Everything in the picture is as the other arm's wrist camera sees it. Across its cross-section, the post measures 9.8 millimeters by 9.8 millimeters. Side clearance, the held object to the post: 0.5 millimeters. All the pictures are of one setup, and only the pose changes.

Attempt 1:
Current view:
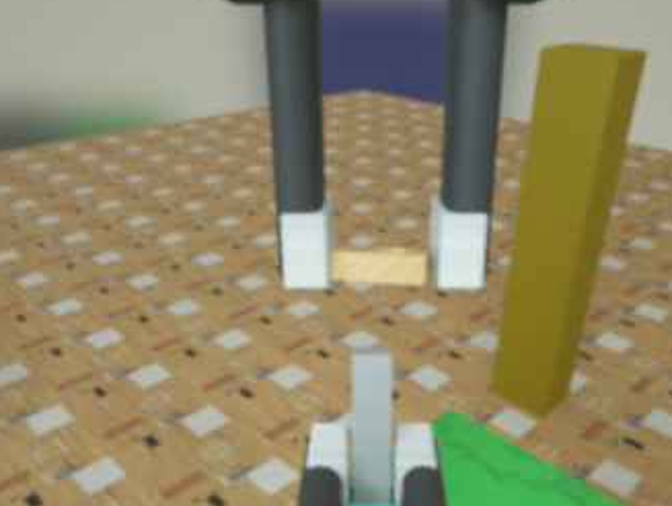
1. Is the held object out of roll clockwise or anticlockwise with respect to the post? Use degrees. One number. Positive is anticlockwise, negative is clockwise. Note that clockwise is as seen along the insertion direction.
-8

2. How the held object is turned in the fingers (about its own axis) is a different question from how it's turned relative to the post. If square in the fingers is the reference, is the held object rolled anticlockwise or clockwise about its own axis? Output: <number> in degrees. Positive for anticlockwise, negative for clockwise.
-8

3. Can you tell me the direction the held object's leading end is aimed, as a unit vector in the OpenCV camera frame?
[-0.04, 0.97, 0.24]

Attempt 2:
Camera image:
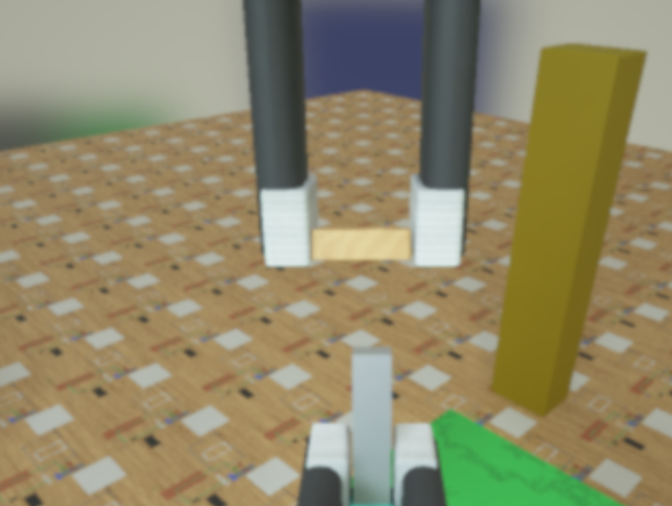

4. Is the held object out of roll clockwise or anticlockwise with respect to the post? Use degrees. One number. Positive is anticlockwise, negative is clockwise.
-3

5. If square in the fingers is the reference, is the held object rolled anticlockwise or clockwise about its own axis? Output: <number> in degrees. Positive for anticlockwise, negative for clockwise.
-3

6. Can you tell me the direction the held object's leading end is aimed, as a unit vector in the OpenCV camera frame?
[0.00, 0.98, 0.22]

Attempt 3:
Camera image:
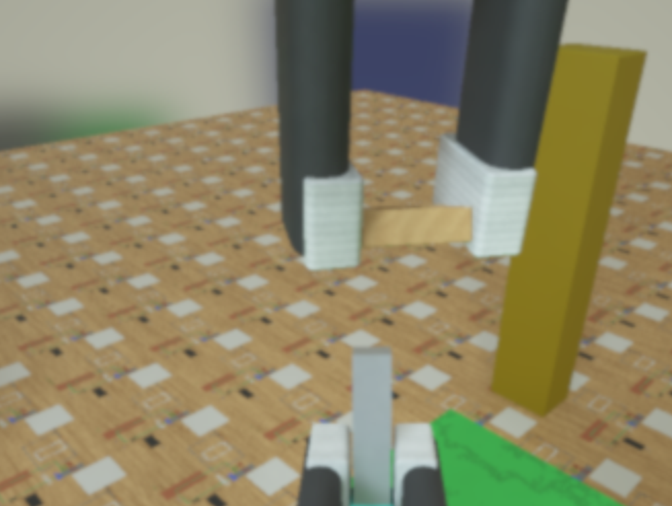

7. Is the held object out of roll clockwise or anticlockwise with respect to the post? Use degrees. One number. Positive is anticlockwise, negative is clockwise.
16

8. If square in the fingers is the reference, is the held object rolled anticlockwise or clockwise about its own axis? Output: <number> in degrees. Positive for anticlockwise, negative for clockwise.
0

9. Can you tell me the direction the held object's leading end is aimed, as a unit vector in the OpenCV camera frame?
[0.03, 0.97, 0.26]

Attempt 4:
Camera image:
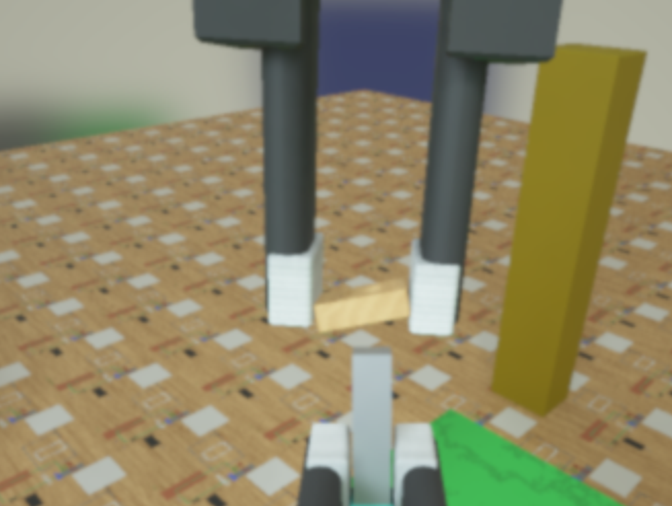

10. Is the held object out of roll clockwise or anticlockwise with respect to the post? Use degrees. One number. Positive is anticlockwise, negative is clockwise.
0

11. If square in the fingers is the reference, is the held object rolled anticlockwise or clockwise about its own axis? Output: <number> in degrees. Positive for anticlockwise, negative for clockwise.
1

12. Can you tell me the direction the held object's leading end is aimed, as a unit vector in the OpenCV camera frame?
[0.18, 0.96, 0.22]

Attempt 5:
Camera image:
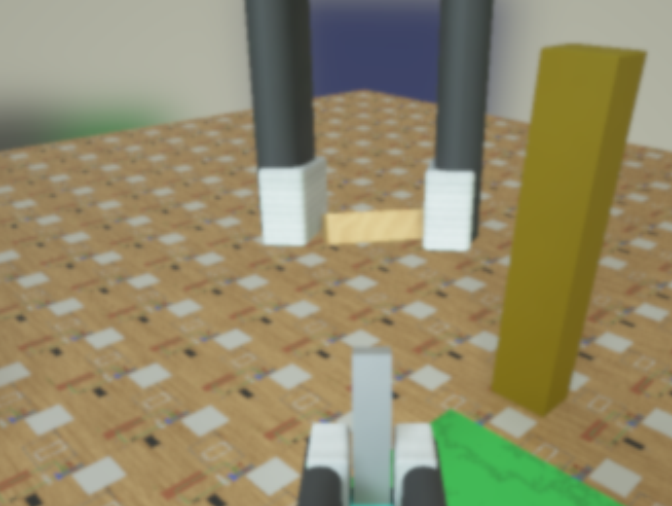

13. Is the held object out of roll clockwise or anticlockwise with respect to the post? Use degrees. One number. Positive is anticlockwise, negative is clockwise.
8

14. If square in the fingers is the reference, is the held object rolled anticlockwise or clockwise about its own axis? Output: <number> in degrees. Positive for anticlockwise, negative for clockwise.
16

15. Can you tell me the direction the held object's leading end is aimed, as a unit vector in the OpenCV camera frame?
[0.05, 0.97, 0.22]

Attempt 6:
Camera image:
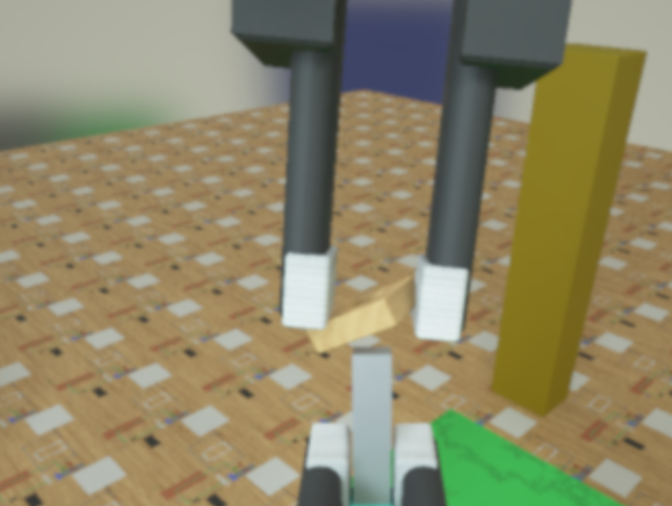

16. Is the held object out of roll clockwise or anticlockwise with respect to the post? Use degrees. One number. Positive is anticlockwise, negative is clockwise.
-23

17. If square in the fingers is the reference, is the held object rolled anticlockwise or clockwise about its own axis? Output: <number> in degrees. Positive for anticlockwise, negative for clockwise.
-23

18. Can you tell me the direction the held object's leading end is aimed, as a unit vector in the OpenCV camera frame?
[0.41, 0.89, 0.18]

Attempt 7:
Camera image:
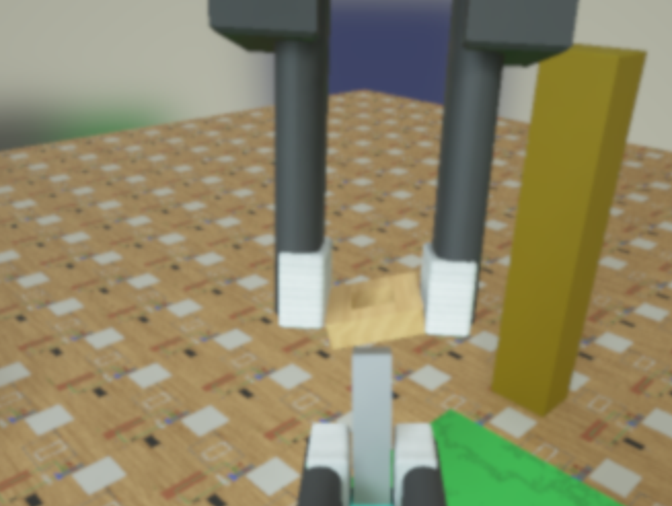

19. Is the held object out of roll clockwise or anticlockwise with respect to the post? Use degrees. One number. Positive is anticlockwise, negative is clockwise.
0

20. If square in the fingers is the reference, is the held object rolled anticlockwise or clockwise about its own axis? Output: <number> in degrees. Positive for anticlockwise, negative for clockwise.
2

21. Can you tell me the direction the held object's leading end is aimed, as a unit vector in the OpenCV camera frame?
[0.18, 0.86, 0.47]
